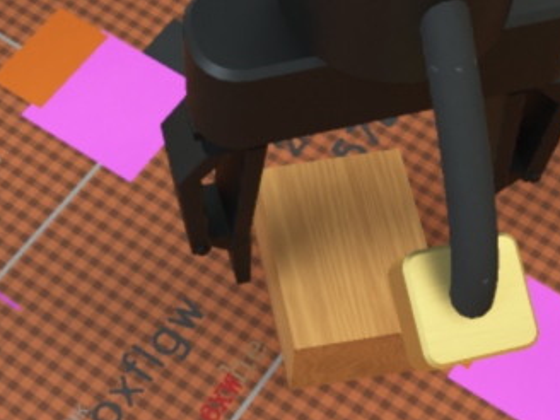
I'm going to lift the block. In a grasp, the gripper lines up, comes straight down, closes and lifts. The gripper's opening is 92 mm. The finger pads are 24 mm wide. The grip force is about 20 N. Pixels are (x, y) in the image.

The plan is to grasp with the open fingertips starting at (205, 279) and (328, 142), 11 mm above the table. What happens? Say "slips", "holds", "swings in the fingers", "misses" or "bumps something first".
slips
